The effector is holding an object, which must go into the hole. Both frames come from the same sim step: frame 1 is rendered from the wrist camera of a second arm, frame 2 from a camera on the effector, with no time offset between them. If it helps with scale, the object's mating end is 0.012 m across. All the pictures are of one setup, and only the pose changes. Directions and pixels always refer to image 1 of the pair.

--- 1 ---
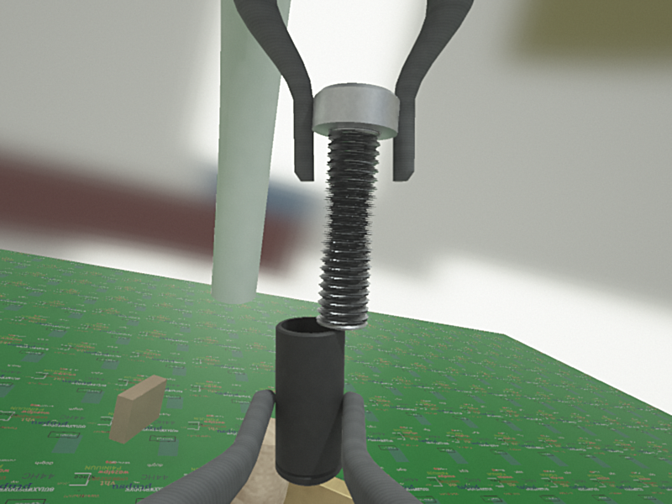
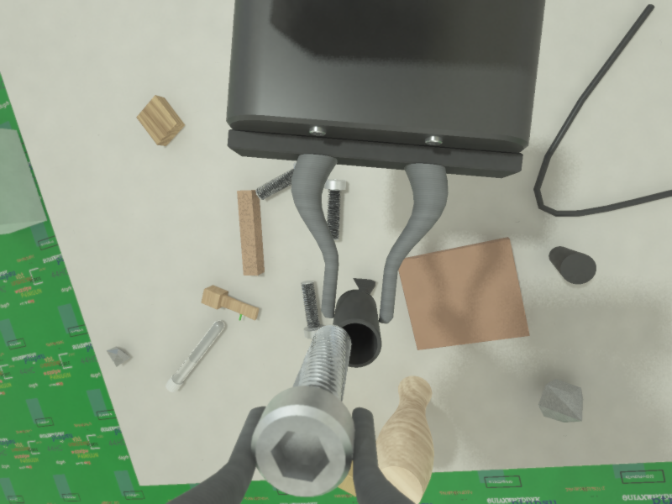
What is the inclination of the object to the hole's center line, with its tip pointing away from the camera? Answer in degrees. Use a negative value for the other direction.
0
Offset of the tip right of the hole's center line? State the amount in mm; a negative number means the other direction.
+7.1
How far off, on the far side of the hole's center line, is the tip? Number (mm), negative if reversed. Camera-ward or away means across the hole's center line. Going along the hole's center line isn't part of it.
-0.3

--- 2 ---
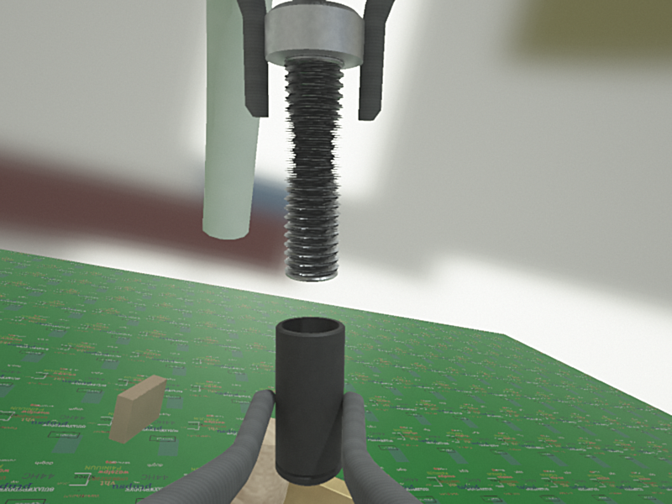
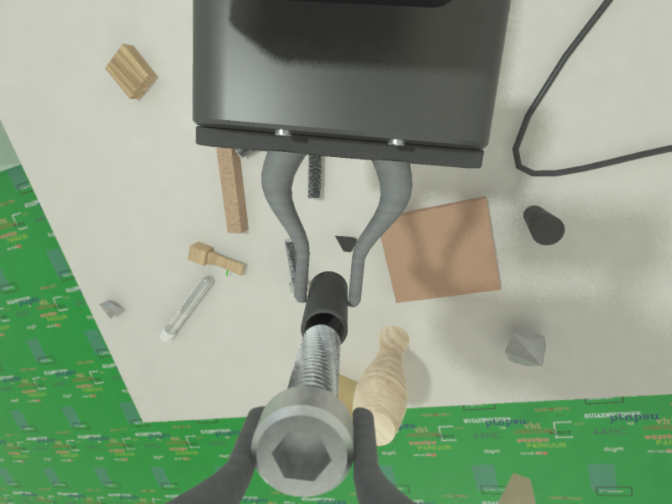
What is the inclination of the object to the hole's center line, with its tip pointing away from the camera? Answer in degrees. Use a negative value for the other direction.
+9
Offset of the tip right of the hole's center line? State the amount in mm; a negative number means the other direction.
+0.1
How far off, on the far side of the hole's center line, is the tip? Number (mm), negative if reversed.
-3.1

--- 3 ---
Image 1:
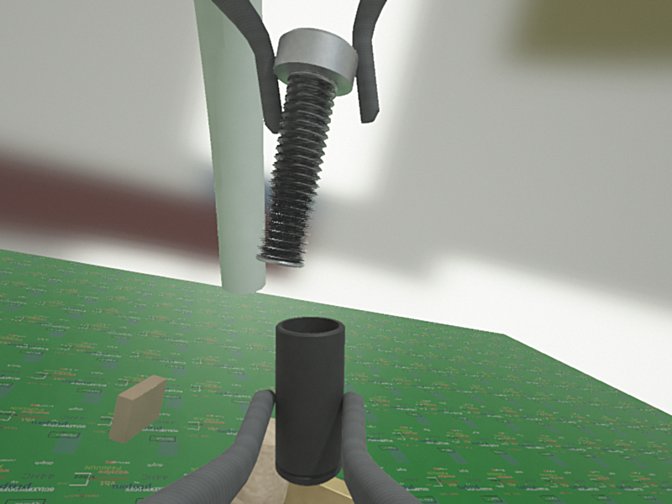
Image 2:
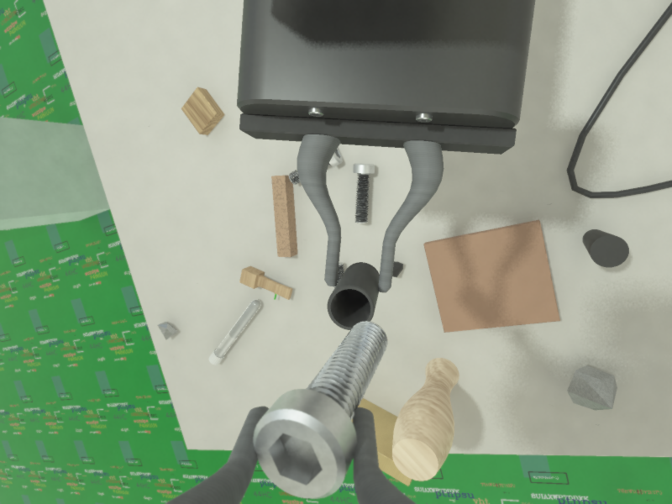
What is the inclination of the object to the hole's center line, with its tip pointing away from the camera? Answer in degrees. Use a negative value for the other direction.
-1
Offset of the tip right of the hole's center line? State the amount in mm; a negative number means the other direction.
-7.1
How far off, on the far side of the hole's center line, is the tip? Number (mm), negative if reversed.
+4.6
